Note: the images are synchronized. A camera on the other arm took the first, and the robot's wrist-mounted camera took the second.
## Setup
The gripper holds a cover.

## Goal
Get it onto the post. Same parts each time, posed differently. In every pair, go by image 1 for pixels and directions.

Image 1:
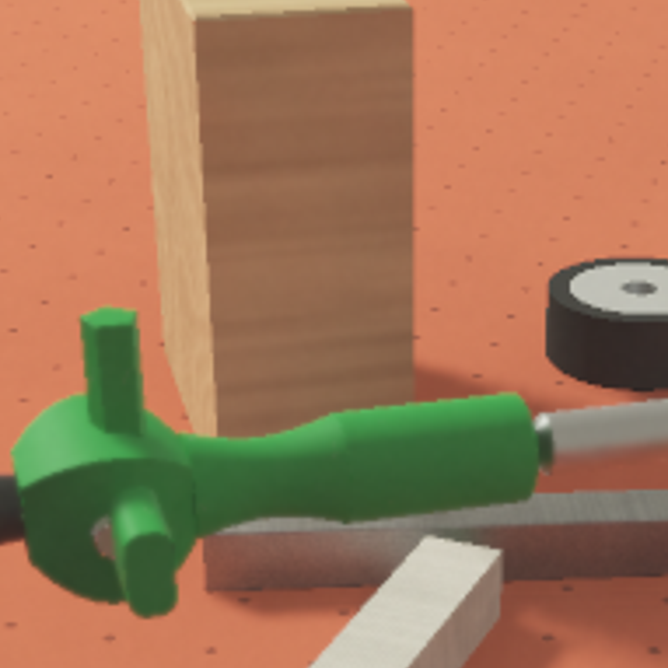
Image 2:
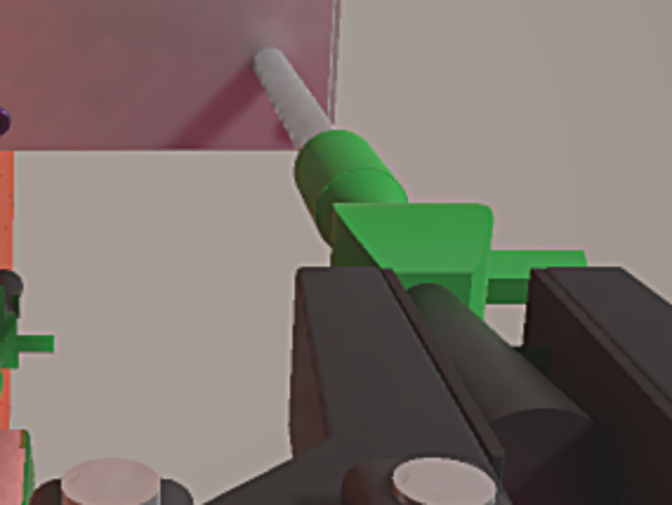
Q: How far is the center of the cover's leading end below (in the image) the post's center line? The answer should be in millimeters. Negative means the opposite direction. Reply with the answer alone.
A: 0.0

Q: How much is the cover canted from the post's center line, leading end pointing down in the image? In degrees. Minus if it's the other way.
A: 0.0

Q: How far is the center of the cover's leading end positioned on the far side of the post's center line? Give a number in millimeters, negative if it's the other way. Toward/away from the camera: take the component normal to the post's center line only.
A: 0.0

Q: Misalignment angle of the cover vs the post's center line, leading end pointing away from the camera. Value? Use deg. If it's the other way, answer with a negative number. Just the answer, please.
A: 0.0

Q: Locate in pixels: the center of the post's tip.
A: [533, 445]

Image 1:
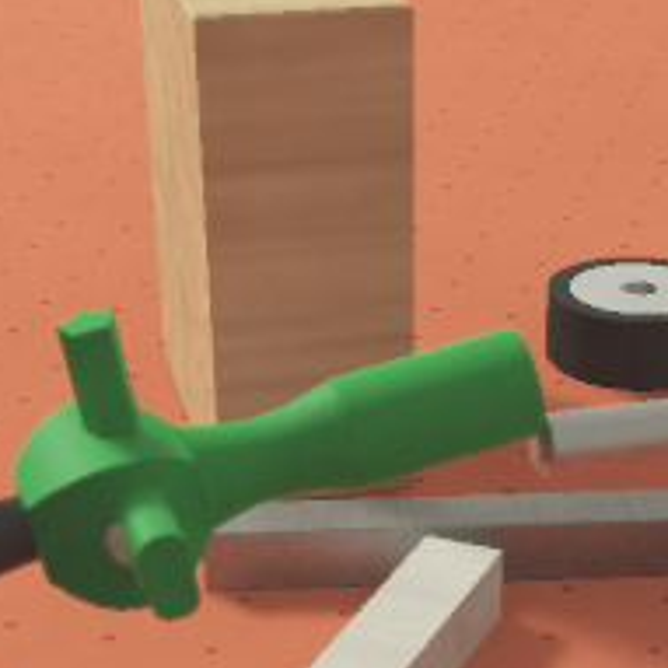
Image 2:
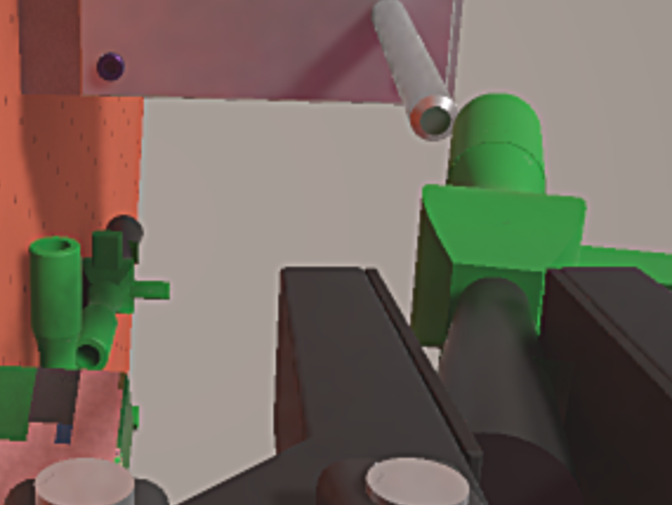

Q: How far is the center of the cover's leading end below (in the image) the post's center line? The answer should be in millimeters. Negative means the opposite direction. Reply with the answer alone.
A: -5.8

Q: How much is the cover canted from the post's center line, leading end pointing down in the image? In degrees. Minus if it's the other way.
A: -9.6

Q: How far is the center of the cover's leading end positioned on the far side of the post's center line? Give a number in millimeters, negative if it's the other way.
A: -3.6

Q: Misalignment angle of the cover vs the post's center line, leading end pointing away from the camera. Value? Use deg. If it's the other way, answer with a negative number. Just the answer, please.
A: -1.0

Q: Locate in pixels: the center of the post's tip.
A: [533, 445]

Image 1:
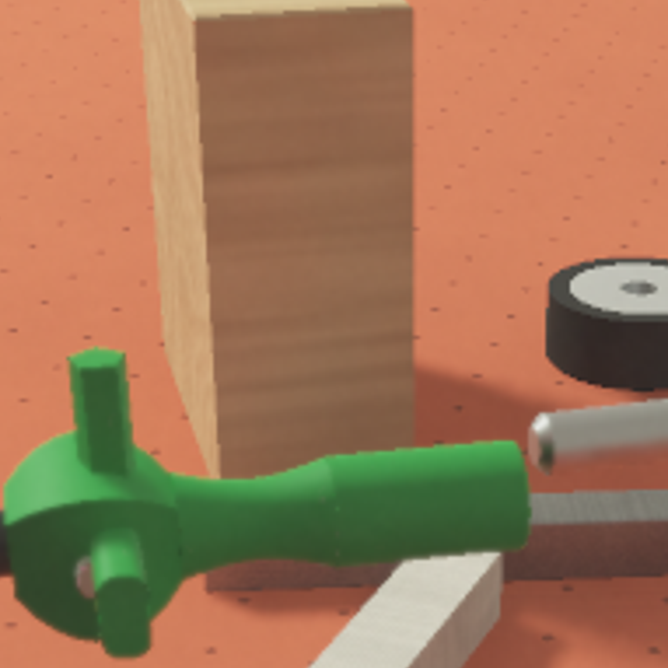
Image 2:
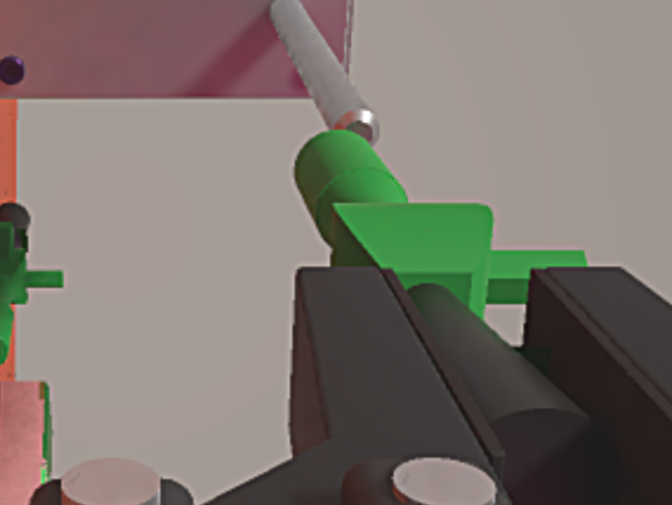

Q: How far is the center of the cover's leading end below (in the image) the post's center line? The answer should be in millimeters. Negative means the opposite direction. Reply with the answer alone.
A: 4.2

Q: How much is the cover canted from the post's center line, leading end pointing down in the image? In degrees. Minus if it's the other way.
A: 1.6

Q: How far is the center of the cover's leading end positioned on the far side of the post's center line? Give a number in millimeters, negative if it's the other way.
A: -1.8

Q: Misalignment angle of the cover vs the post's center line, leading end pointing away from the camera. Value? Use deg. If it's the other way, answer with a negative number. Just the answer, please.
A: -4.0

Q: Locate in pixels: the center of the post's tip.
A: [533, 445]

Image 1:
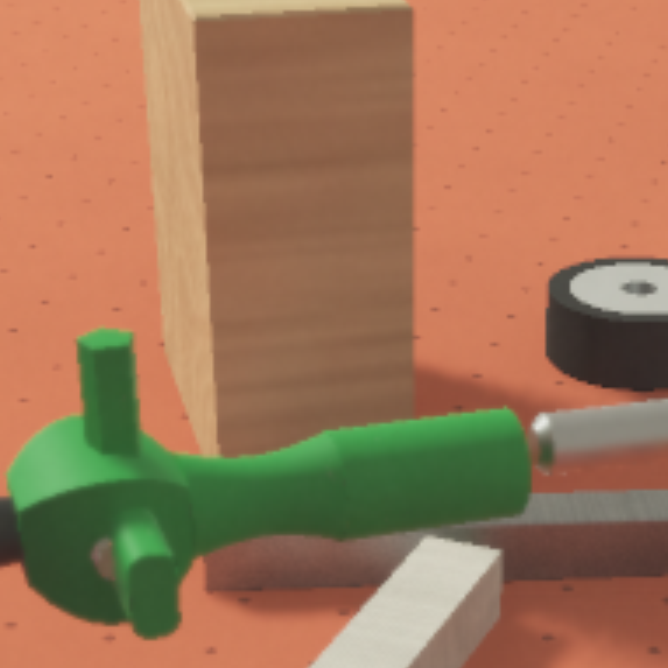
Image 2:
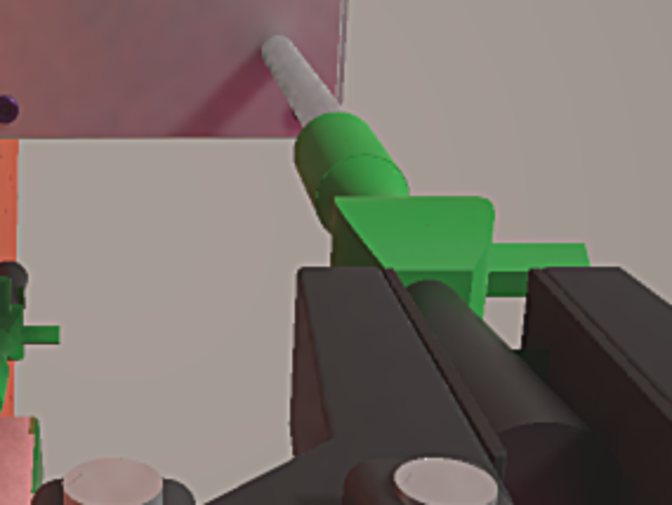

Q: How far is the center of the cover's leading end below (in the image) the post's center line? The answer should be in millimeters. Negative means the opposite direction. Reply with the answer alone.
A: 1.2

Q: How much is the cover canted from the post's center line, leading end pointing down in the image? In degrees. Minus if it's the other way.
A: -0.8

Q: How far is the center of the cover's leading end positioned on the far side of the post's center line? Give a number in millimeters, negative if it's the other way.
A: 1.0

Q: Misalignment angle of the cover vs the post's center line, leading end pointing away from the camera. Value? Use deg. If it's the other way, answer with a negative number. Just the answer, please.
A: 2.1

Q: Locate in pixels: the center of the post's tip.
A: [533, 445]

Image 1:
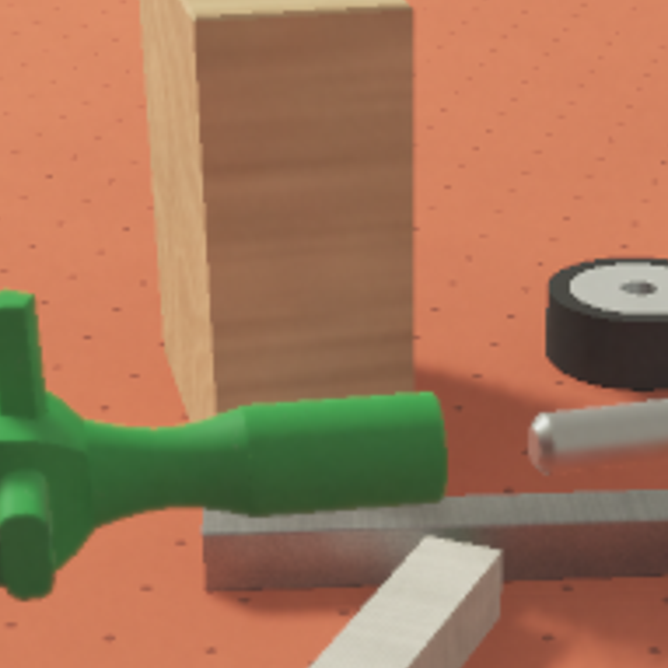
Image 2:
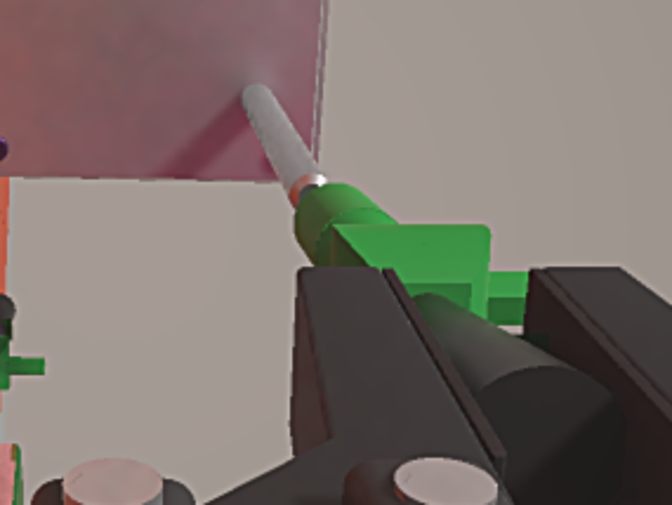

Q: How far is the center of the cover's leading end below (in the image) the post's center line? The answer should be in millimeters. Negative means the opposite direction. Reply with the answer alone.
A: -0.9

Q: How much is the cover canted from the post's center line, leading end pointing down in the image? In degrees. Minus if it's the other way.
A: 2.3

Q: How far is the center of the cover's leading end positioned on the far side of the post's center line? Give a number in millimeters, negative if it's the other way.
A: -1.1

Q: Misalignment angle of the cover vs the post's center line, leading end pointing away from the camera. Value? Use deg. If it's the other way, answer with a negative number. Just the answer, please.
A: -5.1

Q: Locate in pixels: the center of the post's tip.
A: [533, 445]

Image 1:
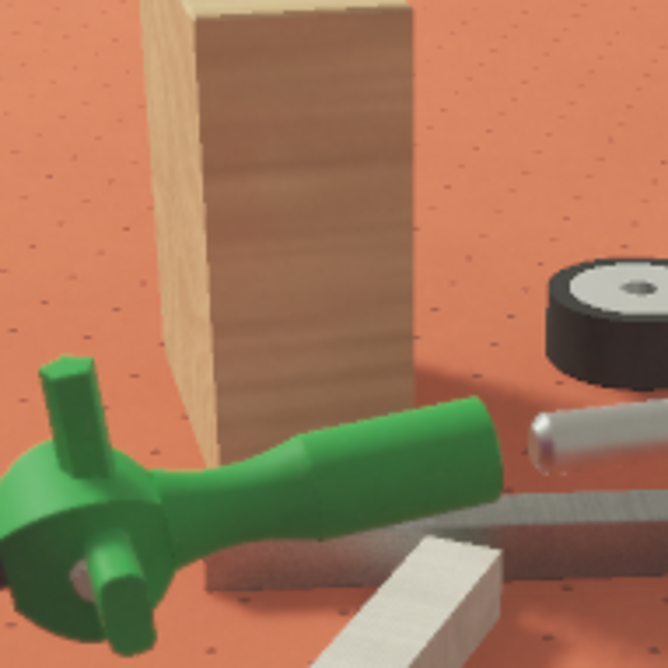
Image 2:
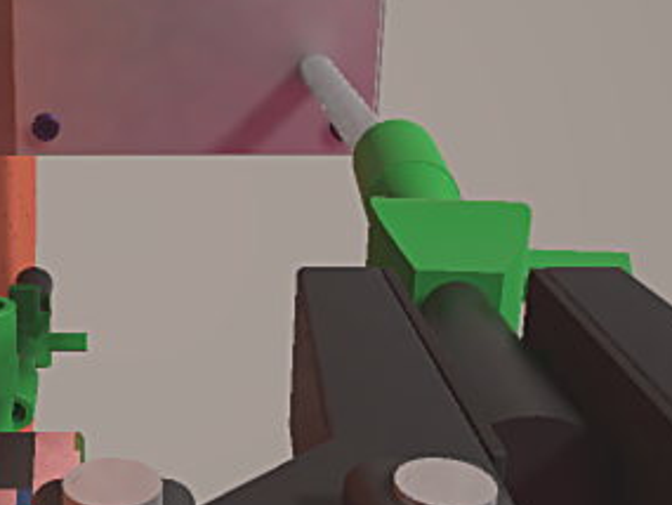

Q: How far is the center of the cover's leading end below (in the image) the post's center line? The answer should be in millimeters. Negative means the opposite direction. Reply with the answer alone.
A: -0.2

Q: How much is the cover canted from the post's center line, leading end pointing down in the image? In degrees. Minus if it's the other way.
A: -5.4

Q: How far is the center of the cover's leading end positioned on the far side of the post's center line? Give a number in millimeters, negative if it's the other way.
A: 3.7

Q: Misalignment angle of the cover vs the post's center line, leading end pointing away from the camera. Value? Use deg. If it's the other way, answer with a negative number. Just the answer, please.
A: -1.6

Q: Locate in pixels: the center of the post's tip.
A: [533, 445]
